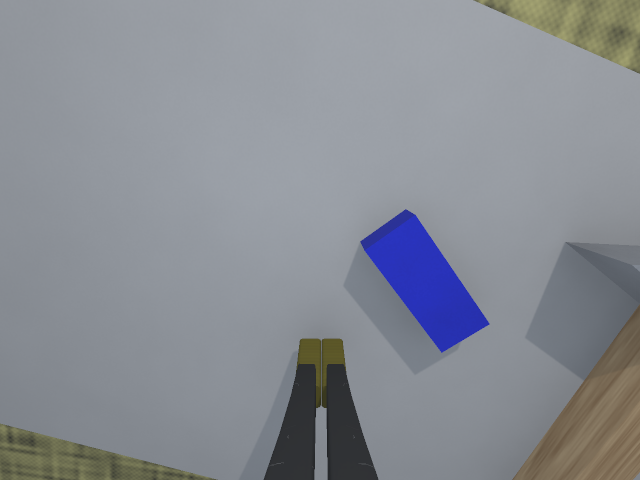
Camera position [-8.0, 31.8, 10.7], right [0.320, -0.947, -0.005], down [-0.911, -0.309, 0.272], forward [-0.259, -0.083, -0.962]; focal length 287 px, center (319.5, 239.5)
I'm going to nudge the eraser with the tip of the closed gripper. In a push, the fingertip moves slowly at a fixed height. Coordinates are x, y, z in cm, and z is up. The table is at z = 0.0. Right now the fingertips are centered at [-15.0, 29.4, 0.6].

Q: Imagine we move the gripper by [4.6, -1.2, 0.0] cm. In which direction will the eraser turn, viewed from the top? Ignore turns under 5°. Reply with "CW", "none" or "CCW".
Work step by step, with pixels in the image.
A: The push goes from [321, 348] to [391, 255].
In the image, it goes mostly up.
The center of mass is at [424, 282].
The push's line passes left of the center of mass.
Pushing up, left of the center of mass, turns it clockwise.
Answer: CW
